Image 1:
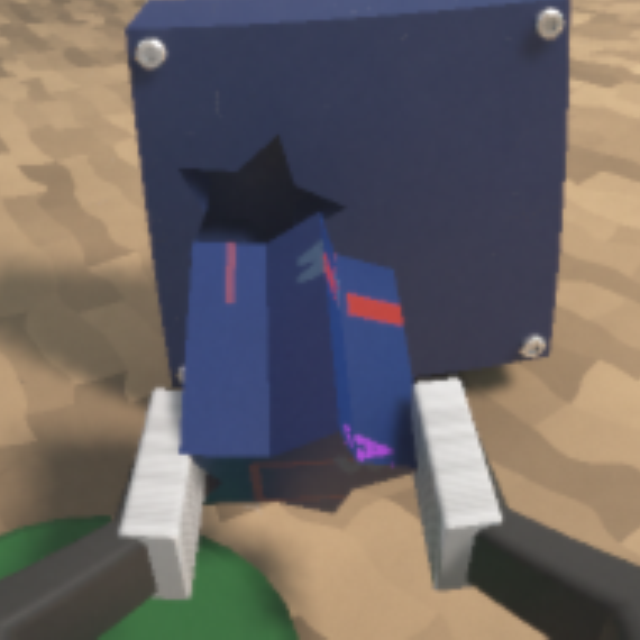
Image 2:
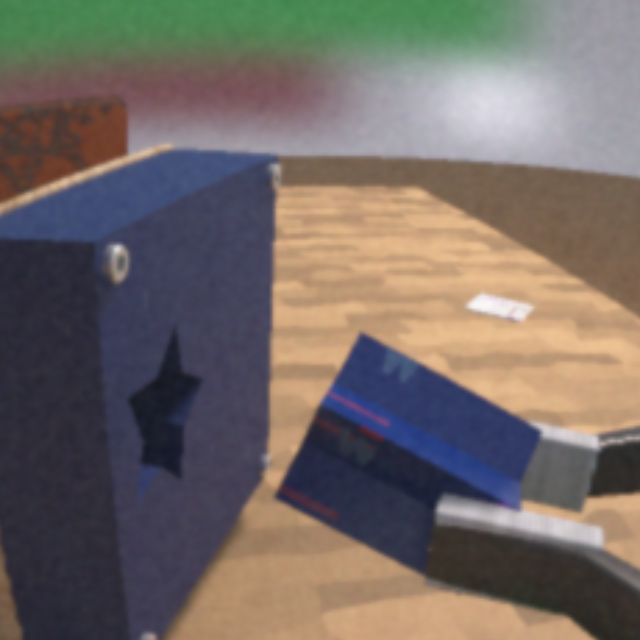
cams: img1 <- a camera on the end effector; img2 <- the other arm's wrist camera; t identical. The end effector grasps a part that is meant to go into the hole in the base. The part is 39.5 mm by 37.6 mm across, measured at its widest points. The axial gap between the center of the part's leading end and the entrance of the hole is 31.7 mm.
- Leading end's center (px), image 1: [286, 276]
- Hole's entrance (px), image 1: [255, 212]
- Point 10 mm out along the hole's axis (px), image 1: [253, 233]
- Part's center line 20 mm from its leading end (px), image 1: [290, 362]
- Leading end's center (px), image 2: [316, 417]
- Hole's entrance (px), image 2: [166, 416]
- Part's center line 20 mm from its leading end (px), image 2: [398, 460]
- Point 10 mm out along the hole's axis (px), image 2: [208, 423]
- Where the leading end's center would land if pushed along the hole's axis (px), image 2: [179, 395]
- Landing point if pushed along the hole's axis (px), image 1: [286, 204]
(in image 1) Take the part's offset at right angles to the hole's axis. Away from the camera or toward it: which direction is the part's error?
Toward the camera.
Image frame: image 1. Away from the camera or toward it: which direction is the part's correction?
Away from the camera.
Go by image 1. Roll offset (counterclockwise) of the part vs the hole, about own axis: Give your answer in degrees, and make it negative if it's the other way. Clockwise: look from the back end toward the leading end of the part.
-1
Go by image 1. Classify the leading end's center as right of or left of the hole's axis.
Right
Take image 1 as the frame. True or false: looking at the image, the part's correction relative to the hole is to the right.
False
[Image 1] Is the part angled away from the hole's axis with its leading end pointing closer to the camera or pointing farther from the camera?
Closer
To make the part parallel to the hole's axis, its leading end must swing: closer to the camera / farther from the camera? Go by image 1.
Farther
